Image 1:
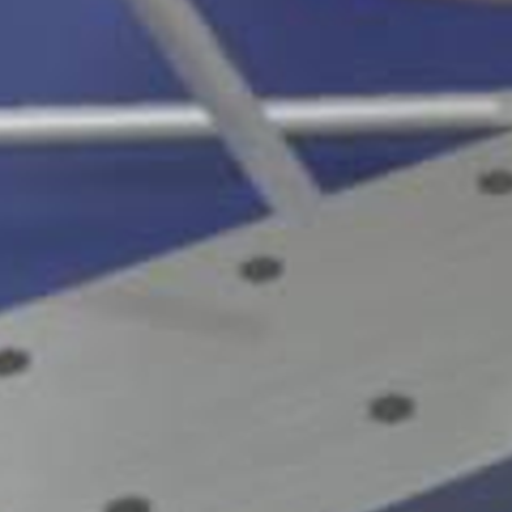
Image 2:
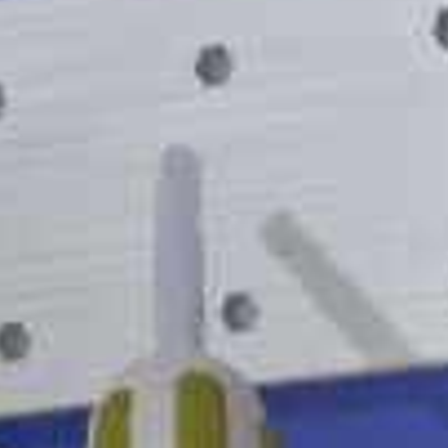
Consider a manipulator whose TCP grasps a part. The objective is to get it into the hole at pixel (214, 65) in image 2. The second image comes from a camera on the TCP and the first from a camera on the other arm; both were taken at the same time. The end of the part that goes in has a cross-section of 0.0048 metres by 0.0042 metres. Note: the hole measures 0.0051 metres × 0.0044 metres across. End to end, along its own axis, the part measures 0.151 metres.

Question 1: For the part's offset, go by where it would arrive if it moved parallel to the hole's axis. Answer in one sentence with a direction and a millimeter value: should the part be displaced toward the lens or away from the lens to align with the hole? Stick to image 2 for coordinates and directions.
It should be displaced 5.2 mm away from the lens.
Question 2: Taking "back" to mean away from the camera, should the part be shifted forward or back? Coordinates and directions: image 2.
back
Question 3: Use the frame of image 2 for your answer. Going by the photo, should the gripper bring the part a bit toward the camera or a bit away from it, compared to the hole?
A bit away from the camera, 5.2 mm.
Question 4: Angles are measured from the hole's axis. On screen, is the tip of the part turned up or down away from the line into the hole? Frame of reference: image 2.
up
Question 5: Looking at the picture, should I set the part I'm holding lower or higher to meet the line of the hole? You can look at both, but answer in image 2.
higher
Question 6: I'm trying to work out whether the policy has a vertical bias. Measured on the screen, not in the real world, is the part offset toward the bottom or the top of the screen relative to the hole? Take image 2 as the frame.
Bottom
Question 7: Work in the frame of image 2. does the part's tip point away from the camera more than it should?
yes
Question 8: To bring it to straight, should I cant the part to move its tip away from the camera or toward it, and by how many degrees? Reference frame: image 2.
Tip toward the camera, 27°
